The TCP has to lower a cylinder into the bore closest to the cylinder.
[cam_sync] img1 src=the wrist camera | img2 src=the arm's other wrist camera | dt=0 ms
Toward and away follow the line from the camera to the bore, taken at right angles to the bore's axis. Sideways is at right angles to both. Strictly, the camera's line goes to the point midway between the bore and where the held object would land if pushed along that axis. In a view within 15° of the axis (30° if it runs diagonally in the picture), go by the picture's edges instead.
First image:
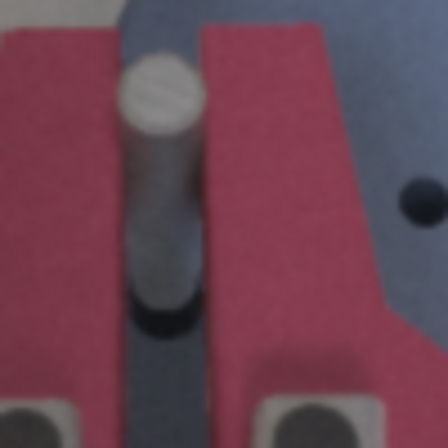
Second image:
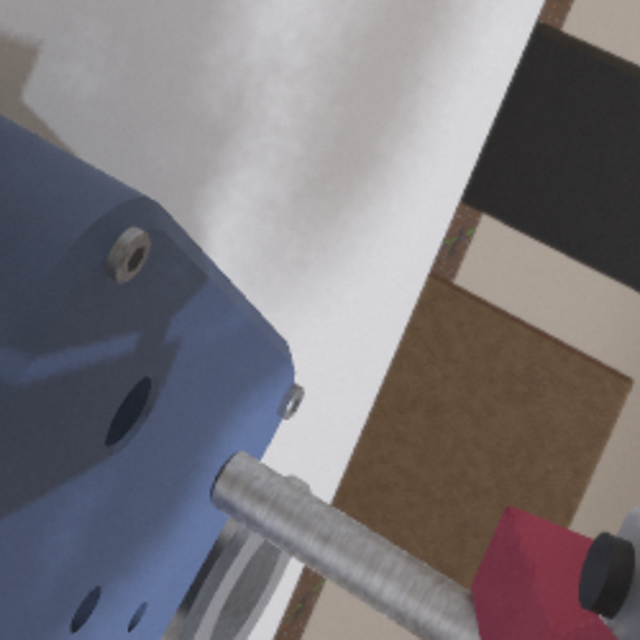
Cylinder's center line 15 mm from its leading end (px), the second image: (368, 566)
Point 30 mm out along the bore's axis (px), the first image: (163, 209)
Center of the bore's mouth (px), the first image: (165, 300)
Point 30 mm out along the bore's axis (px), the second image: (415, 592)
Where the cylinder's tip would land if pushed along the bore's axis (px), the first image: (165, 308)
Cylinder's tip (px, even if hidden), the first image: (164, 280)
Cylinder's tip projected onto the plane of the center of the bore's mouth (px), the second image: (128, 415)
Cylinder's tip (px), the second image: (223, 475)
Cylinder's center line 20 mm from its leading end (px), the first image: (163, 216)
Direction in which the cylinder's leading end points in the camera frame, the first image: [0.02, 0.43, 0.90]
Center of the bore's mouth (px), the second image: (132, 414)
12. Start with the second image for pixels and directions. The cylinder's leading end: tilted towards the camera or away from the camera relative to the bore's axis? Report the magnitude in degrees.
0 deg
